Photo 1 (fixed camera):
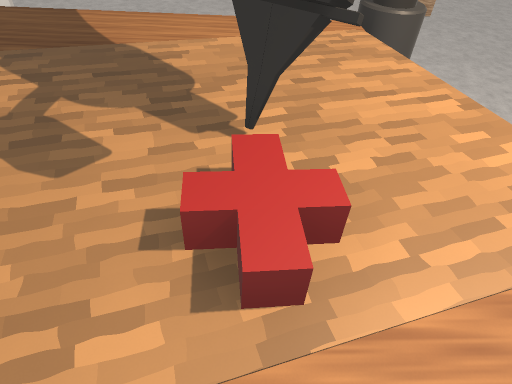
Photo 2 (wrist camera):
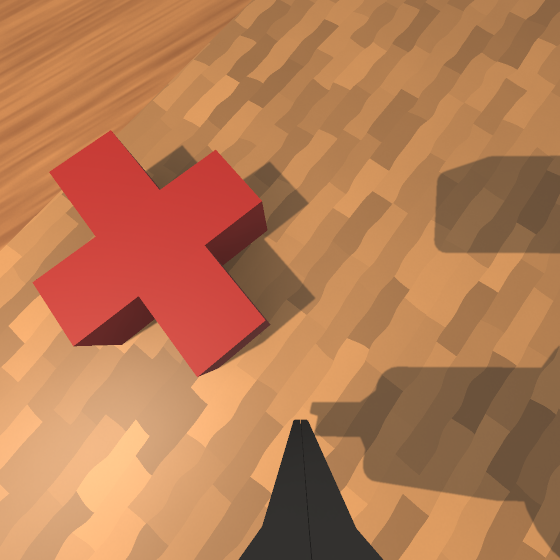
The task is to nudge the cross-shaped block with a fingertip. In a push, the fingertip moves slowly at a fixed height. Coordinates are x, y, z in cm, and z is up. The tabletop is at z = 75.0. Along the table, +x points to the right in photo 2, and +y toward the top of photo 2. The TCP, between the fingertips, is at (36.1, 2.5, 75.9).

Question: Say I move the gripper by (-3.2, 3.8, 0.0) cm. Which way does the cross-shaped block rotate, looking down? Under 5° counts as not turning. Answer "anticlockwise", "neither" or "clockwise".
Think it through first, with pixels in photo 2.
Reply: The push goes from (300, 423) to (218, 319).
In photo 2, it goes mostly up.
The center of mass is at (166, 252). Projected to the push's height, it's at (170, 255).
The push's line passes through the center of mass.
Pushing up, through the center of mass, slides it with almost no turn.
Answer: neither
